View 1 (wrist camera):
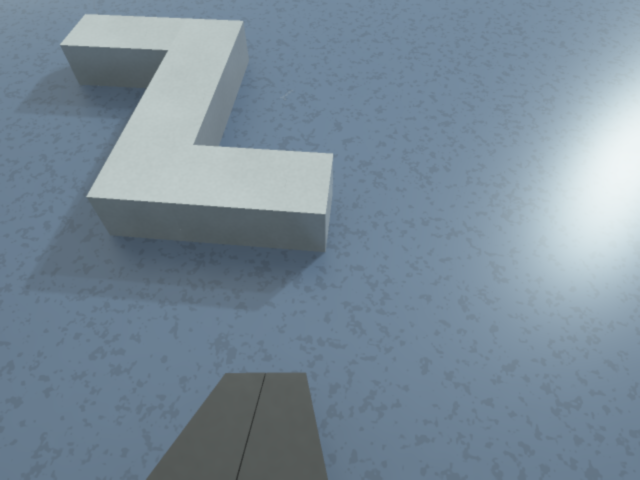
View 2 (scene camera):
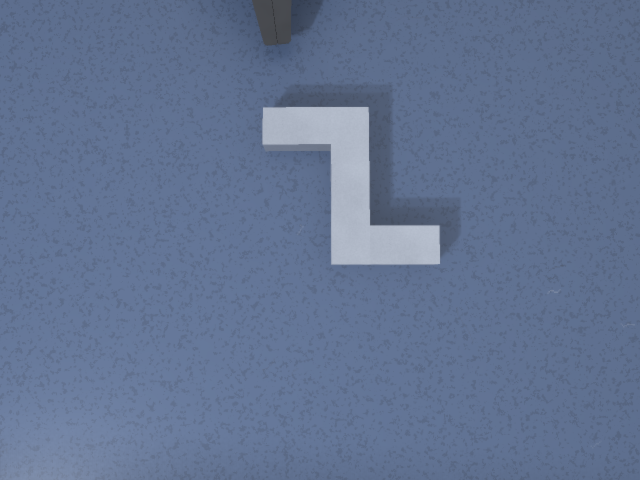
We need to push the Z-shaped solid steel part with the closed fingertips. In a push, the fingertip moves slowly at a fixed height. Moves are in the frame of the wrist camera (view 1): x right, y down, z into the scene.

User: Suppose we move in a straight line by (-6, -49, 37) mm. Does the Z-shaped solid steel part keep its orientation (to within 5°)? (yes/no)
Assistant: no

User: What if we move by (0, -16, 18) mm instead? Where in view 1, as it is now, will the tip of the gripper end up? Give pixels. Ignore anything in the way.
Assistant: (277, 292)
